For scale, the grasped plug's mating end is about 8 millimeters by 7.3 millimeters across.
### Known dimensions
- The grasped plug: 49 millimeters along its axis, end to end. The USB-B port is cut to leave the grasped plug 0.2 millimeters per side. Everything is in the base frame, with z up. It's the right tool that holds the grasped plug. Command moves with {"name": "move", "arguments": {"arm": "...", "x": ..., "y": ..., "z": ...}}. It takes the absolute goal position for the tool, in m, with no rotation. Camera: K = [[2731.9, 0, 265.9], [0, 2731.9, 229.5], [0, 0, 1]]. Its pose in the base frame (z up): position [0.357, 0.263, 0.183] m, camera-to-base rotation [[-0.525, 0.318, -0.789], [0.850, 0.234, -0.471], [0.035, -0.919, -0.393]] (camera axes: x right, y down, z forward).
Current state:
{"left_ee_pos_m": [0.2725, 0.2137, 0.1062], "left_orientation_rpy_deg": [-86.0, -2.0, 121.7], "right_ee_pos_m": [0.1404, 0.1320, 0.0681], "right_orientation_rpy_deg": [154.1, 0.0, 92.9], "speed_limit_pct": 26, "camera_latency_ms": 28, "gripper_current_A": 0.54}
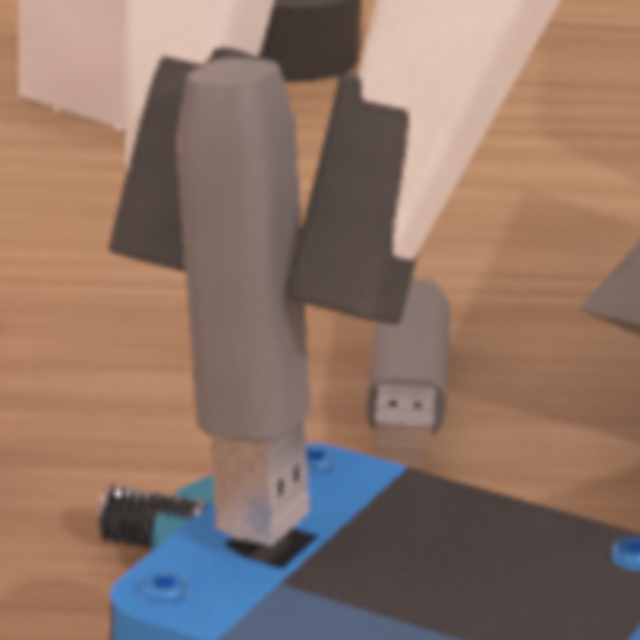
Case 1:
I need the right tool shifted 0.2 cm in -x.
{"name": "move", "arguments": {"arm": "right", "x": 0.1384, "y": 0.1320, "z": 0.0681}}
